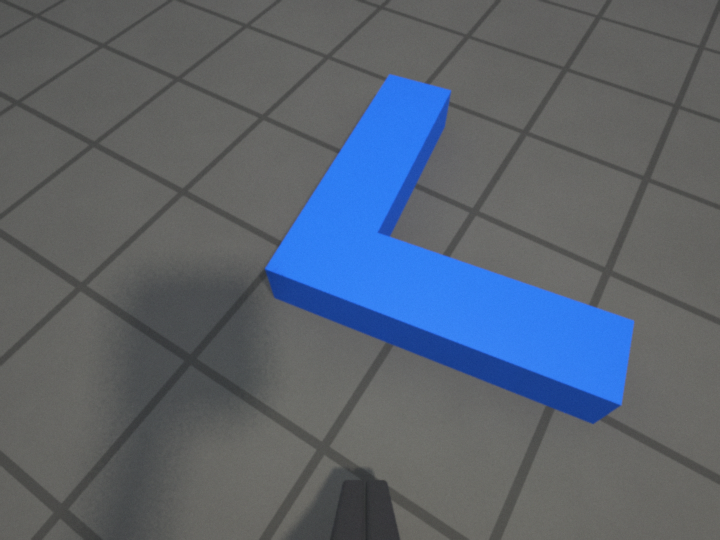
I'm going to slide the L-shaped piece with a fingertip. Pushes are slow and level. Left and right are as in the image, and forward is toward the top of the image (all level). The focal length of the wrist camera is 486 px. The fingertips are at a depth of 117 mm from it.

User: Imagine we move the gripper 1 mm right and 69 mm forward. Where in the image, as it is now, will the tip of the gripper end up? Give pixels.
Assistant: (366, 257)

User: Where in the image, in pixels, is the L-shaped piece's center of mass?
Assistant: (412, 239)

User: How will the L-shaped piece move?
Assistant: It slides, and turns clockwise by about 10° (seen from above).

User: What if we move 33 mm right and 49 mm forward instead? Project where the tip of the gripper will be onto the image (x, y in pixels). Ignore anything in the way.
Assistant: (474, 314)
